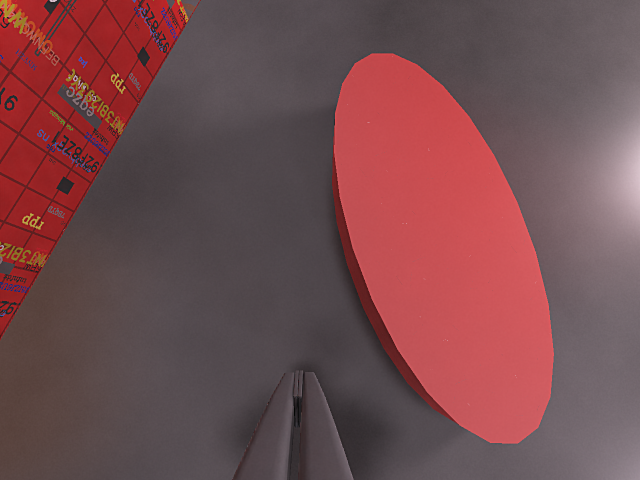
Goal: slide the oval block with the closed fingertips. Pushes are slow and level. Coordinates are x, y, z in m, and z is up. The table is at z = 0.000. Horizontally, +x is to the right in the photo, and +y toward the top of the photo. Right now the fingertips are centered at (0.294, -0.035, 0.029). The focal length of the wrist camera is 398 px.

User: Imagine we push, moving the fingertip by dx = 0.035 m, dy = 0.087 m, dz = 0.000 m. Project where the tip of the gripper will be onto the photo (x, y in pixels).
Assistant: (375, 194)

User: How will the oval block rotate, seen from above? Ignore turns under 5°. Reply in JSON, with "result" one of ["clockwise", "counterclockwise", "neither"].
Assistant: {"result": "clockwise"}

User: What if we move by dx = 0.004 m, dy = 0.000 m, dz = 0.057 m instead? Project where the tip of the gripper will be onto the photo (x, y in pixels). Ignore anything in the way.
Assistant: (301, 406)

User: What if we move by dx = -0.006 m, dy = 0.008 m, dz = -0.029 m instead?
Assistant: (292, 361)

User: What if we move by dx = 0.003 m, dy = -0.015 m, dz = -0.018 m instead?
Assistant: (308, 414)

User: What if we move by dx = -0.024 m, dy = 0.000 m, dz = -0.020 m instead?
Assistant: (252, 380)

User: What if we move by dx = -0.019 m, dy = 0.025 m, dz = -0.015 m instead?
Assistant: (261, 326)

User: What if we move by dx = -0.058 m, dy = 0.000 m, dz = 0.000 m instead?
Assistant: (165, 385)
